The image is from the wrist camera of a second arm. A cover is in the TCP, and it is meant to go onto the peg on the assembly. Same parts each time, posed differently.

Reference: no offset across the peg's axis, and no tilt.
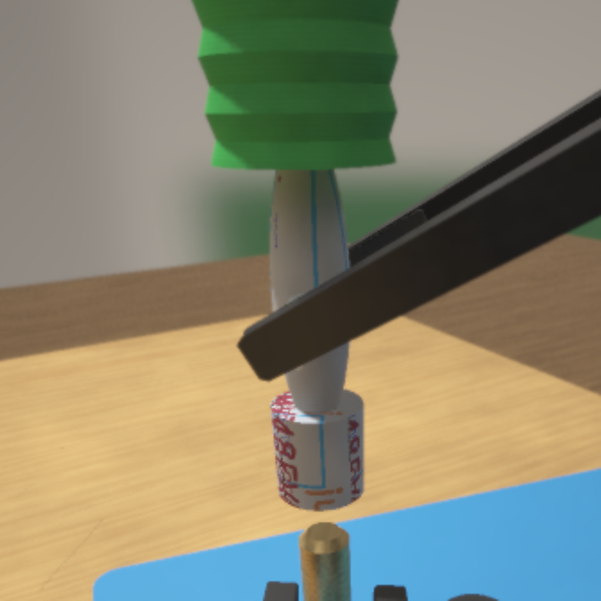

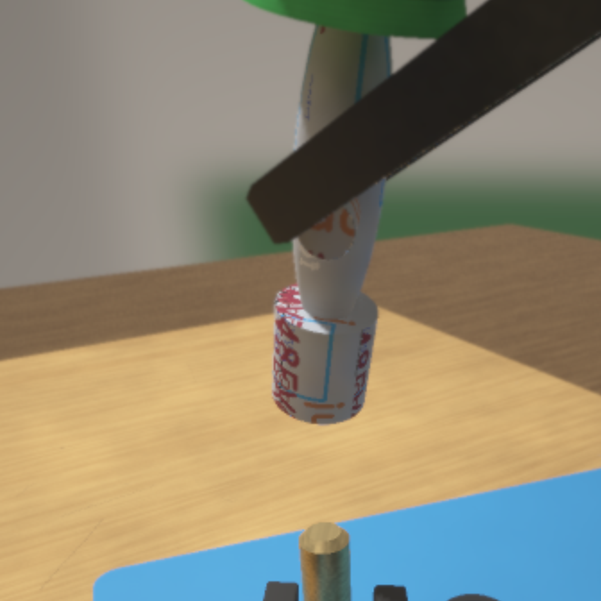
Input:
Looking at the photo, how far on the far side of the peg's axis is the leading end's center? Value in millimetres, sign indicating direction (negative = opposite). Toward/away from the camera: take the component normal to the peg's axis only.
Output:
1.5
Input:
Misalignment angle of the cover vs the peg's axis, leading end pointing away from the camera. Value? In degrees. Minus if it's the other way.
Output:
14.0
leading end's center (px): (318, 396)

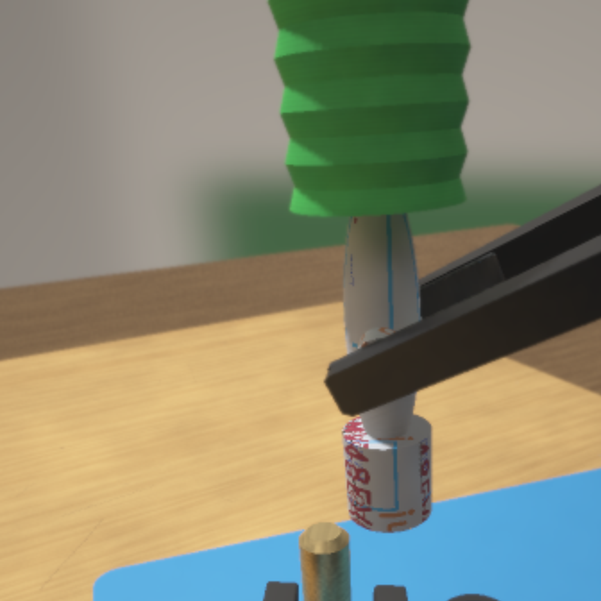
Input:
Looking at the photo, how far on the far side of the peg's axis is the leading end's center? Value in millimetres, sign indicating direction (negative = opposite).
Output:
0.6
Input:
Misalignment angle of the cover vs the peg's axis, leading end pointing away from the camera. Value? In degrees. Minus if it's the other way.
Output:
-0.6
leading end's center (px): (390, 510)

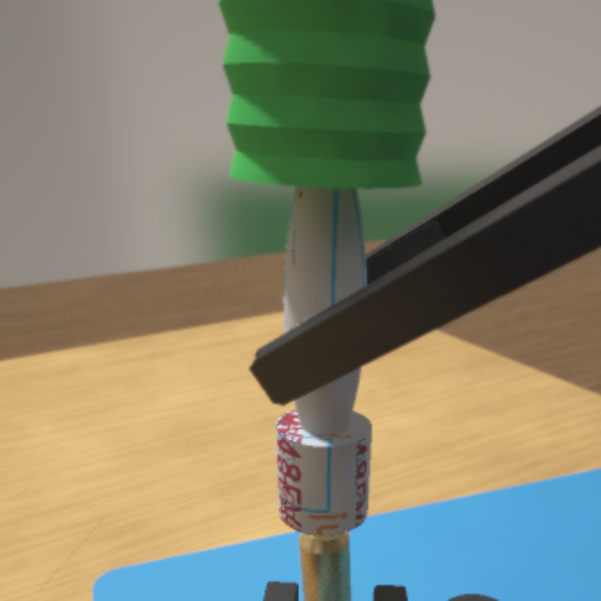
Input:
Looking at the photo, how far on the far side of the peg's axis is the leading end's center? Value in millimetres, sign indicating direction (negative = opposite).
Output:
-5.2
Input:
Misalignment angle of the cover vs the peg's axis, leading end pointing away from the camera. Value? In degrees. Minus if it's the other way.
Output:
-0.3
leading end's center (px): (323, 511)

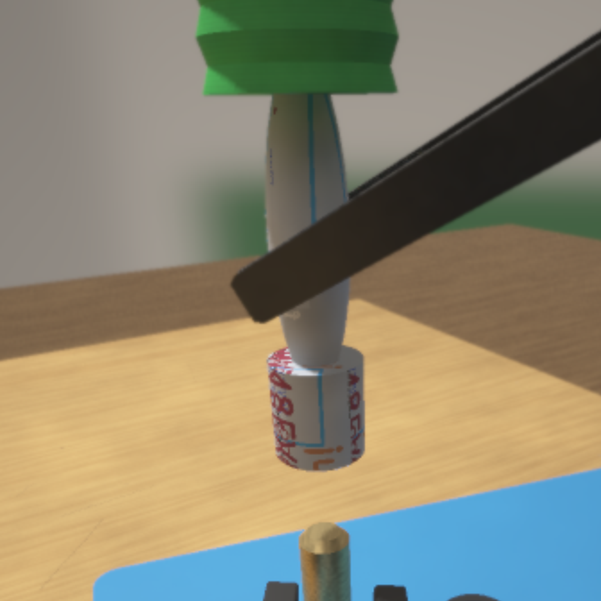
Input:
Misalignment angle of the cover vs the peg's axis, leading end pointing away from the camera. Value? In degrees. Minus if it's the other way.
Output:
0.1
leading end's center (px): (320, 450)
